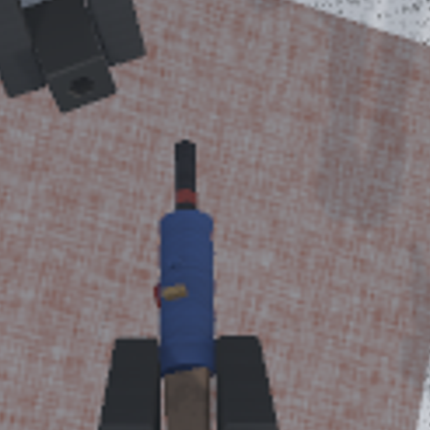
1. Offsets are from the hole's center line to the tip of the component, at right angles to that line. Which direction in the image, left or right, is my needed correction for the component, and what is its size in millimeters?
Left, 12.1 mm
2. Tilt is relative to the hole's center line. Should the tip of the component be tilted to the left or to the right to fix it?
The tip should be tilted to the left.
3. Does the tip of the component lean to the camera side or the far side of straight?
It leans to the camera side, by 2°.
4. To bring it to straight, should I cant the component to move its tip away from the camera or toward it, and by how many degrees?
Tip away from the camera, 2°
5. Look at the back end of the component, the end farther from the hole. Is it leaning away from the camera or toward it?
Away
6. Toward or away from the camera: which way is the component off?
Away from the camera
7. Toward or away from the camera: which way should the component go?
Toward the camera
